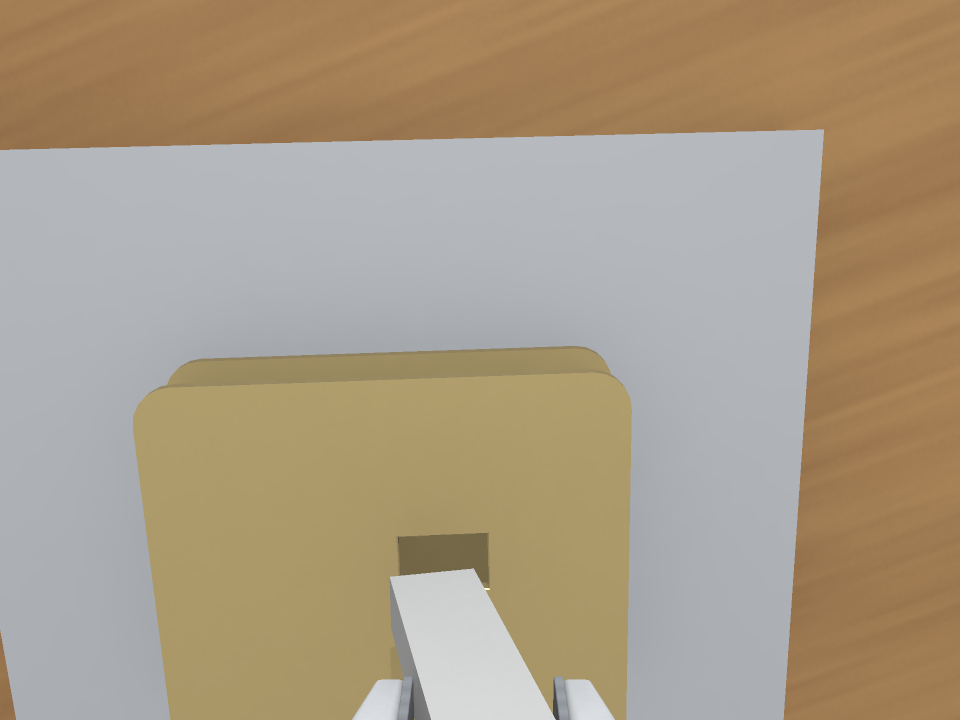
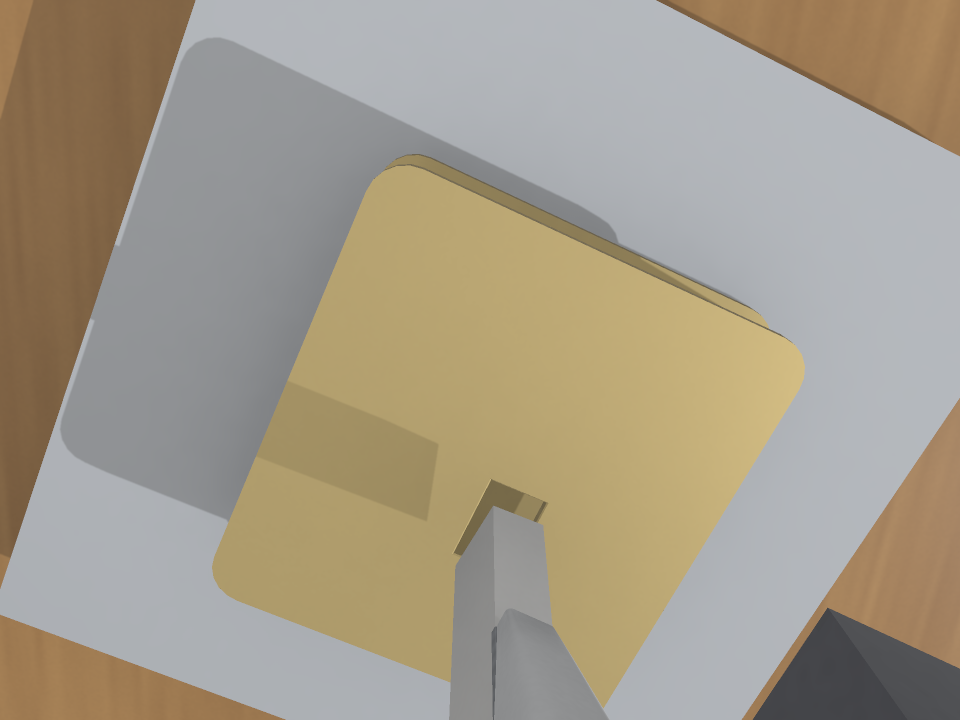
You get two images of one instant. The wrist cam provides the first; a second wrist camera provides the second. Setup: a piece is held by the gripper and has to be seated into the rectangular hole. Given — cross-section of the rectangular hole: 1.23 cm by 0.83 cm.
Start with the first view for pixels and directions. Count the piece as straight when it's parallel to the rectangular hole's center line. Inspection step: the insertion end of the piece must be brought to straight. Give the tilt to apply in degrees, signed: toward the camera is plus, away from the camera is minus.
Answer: 5.1°
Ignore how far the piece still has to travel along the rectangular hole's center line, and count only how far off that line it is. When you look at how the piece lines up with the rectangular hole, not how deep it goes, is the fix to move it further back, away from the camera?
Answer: No
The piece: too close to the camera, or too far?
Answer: Too far
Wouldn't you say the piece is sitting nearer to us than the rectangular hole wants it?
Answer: No
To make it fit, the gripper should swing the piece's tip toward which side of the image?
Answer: Right
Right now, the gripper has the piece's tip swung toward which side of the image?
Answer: Left
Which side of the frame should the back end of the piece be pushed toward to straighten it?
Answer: Left
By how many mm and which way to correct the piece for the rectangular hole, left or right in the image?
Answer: 1 mm right
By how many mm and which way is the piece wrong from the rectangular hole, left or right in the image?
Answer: 1 mm left
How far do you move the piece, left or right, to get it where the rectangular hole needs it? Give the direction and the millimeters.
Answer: 1 mm right
